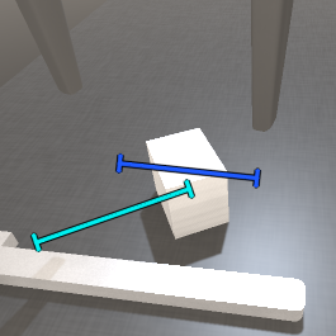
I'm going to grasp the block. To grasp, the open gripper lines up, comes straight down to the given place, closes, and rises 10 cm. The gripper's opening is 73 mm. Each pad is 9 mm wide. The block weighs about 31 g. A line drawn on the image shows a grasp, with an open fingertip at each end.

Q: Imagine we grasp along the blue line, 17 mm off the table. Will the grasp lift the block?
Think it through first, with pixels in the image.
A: Open fingertips: (119, 163) and (256, 178)
Way in: clear.
The fingers overlap it by 16 mm from their tips.
Width at the pads: 35 mm
Once gripped, the pads press on it about 10° from head-on.
Weight: about 31 g
Center of mass: (187, 181), 9 mm horizontally from the middle of where it's gripped
The pads can hold that.
Answer: Yes
